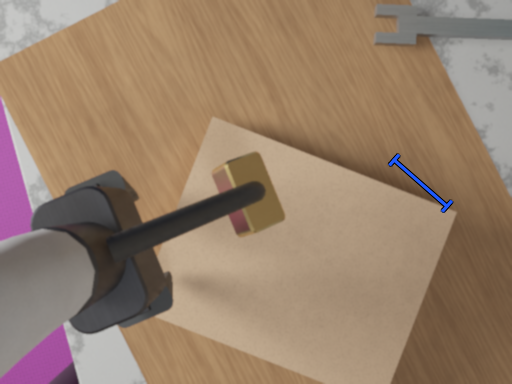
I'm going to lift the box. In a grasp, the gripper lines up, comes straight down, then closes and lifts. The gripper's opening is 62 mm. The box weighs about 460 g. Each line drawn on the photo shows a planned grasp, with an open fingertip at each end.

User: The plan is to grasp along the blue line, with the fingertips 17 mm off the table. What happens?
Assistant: A finger hits the box on the way in.
